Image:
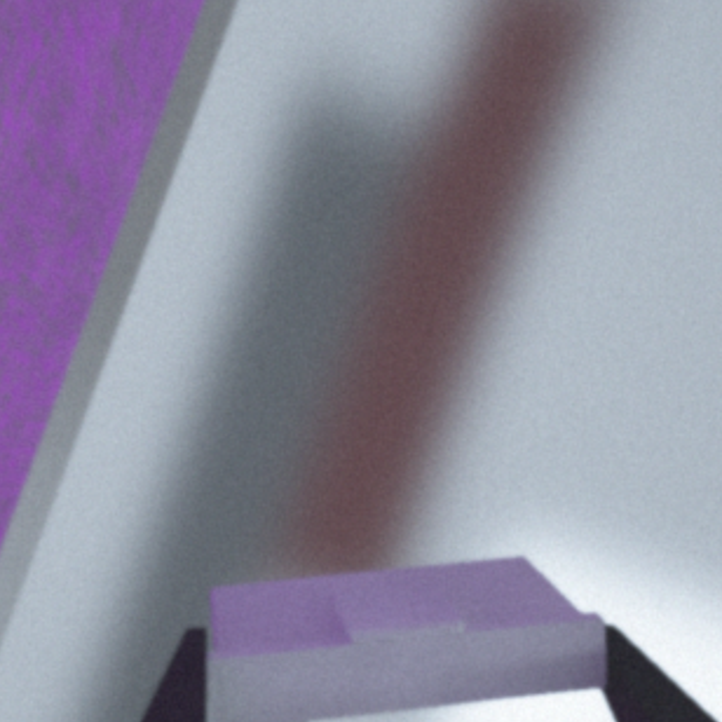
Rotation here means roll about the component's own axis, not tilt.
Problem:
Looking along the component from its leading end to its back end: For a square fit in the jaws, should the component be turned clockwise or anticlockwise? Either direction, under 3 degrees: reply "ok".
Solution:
anticlockwise
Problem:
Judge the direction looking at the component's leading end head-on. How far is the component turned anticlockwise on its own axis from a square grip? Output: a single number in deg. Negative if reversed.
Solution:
-5
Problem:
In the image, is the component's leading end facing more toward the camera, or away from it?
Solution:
away
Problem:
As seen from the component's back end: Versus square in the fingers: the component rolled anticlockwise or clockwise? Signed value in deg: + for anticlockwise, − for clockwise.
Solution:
5
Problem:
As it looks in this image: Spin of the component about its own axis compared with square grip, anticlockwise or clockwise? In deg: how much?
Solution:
anticlockwise, 5 degrees
